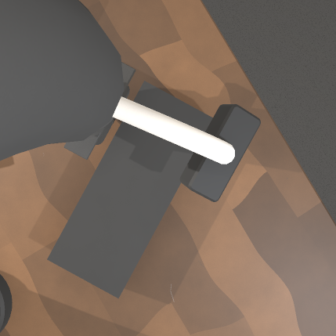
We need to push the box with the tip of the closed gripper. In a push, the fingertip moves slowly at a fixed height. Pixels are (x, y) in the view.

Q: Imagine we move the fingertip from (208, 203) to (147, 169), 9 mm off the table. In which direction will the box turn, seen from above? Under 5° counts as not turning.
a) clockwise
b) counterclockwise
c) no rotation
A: b
